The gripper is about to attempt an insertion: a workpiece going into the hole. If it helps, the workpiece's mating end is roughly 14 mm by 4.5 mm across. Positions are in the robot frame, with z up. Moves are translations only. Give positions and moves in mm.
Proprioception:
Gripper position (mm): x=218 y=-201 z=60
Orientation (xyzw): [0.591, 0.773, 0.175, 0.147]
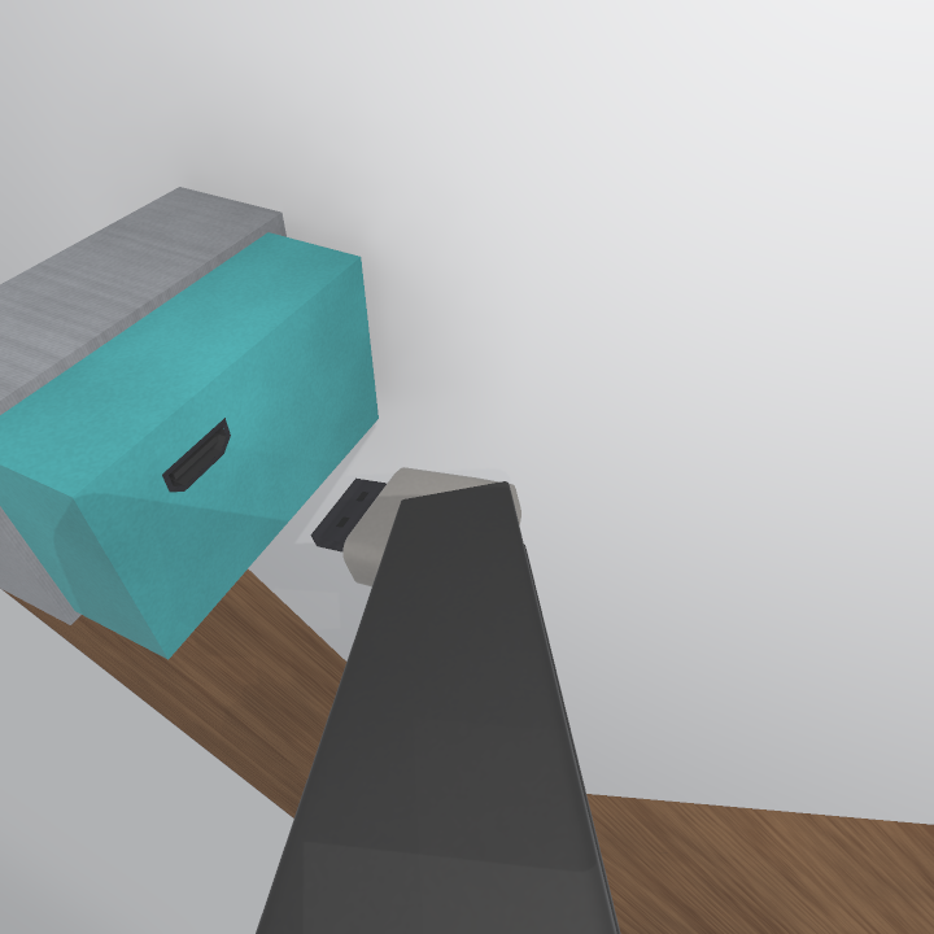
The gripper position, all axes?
x=218 y=-201 z=60
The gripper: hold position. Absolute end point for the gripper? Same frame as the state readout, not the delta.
x=218 y=-201 z=60
